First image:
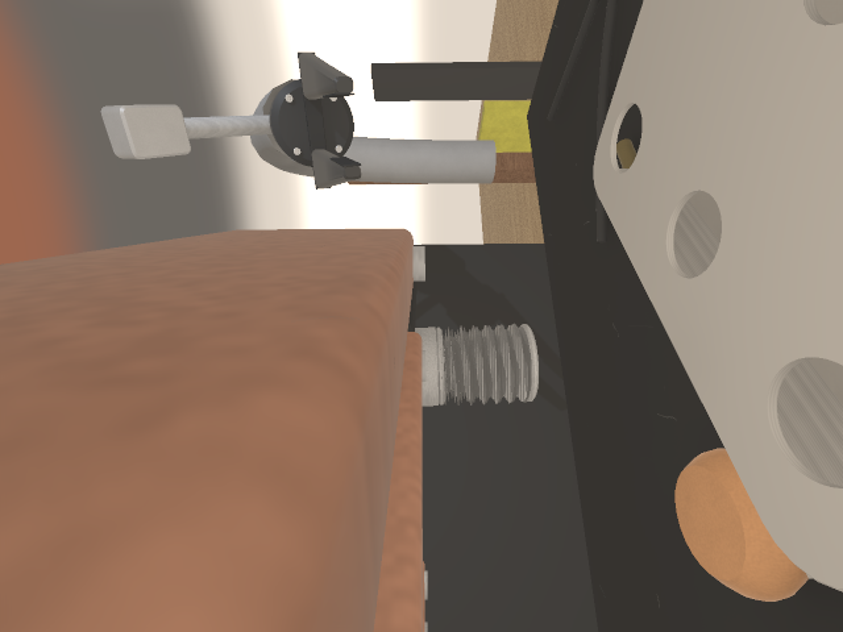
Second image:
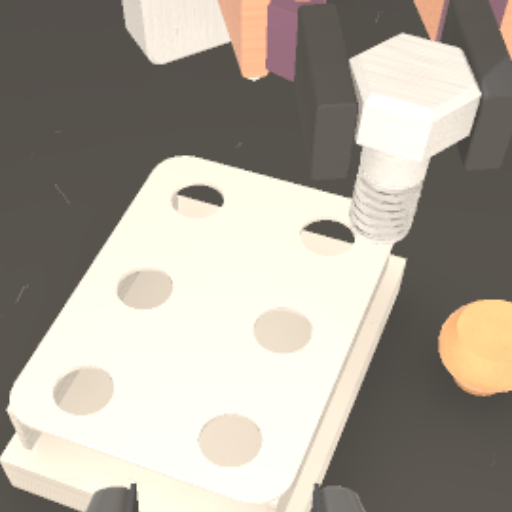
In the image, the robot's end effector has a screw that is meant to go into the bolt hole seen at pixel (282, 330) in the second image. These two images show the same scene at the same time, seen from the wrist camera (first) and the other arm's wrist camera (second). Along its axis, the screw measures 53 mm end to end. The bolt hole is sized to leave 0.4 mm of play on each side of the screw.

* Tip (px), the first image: (529, 362)
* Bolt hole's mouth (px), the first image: (691, 235)
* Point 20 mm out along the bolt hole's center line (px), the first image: (607, 236)
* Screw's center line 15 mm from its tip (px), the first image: (468, 364)
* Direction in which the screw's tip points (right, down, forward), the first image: [1.00, -0.04, -0.02]
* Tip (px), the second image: (378, 223)
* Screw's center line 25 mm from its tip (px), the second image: (394, 158)
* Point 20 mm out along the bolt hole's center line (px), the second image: (285, 290)
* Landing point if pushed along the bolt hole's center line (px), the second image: (362, 305)
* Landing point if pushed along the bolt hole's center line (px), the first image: (683, 360)
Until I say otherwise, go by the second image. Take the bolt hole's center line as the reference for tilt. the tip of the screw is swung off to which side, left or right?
left
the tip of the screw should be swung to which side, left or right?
right
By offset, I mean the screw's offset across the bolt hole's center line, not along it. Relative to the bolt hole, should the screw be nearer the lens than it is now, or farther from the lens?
Nearer
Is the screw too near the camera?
No
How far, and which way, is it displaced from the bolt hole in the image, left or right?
26.7 mm right
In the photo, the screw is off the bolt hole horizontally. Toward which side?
The right side
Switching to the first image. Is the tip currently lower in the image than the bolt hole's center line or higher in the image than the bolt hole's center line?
Lower
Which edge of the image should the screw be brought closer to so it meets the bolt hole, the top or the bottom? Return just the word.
top
